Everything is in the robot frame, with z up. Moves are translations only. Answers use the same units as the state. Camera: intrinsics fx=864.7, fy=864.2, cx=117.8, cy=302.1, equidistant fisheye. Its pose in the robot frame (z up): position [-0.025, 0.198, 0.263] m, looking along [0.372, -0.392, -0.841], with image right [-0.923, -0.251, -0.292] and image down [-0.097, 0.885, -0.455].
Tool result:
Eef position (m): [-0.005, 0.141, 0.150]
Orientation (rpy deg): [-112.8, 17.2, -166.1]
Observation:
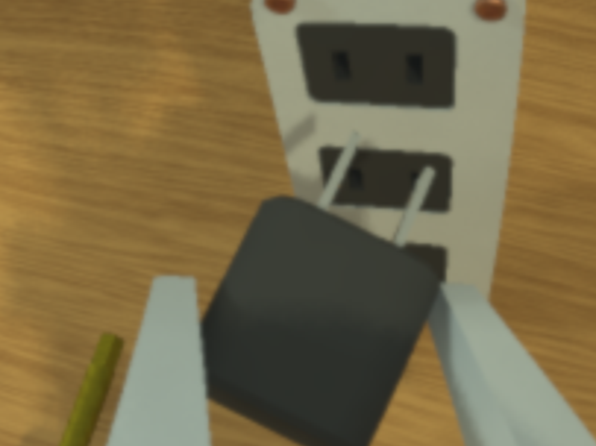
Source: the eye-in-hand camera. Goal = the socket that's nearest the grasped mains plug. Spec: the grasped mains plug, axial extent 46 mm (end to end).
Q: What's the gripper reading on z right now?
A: 0.150 m

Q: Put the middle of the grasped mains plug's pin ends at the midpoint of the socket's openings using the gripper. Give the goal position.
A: [-0.001, 0.122, 0.150]
